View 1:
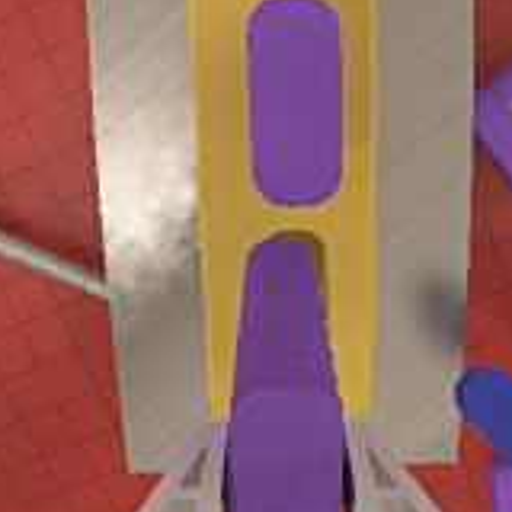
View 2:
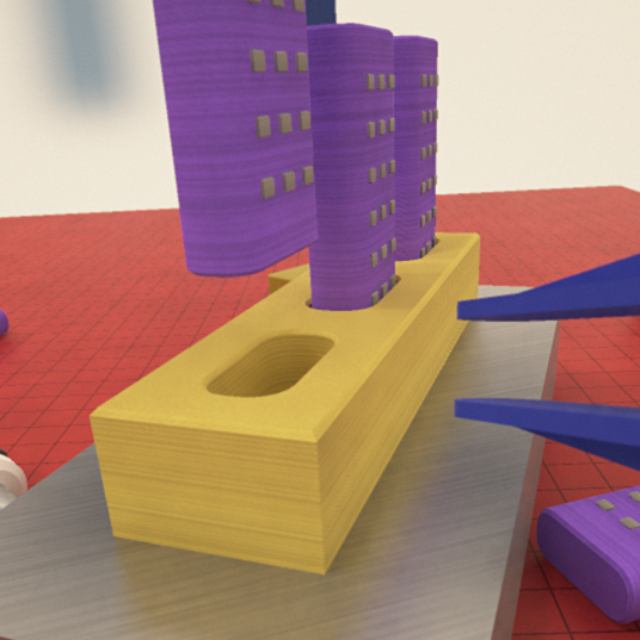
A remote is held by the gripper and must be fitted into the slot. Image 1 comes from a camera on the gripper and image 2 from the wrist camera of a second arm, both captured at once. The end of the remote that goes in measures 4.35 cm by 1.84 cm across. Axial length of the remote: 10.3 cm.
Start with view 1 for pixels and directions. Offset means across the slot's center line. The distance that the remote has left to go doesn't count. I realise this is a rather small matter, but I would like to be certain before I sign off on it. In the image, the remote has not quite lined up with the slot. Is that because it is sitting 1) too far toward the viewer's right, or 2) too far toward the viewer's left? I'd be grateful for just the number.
2

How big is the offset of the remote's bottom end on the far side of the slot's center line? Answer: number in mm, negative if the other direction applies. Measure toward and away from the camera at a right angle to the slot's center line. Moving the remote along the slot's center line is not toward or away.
-5

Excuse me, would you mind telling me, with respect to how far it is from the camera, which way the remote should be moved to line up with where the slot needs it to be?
Farther from the camera

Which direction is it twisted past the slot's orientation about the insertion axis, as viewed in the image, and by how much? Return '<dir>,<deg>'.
clockwise,2

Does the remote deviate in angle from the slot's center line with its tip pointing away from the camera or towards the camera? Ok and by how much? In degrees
0°
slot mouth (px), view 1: (294, 304)
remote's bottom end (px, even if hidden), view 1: (279, 315)
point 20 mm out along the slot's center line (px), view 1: (296, 325)
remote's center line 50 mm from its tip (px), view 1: (282, 386)
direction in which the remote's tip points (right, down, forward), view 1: [-0.02, -0.45, 0.89]
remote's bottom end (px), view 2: (257, 256)
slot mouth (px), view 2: (274, 359)
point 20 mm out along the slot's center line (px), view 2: (267, 278)
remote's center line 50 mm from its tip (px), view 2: (236, 17)
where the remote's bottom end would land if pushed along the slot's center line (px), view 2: (265, 351)
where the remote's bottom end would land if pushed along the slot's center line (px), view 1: (279, 290)

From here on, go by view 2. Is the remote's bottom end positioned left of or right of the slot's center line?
left

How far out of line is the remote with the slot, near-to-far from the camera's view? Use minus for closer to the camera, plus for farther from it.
+6 mm
